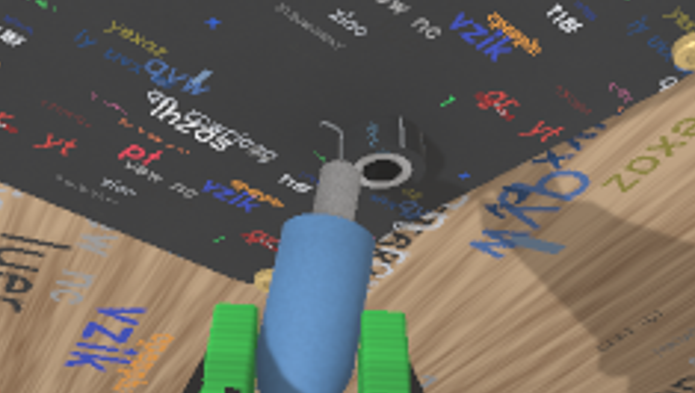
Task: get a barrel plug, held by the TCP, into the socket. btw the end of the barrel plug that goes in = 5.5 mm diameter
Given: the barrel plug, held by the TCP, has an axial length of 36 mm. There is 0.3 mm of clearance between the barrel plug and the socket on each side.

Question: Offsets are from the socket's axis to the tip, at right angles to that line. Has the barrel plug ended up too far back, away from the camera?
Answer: No
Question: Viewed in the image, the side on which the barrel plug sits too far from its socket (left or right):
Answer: Left
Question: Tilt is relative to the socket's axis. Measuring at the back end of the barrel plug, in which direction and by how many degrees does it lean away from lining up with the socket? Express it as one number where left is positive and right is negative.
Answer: +11.6°
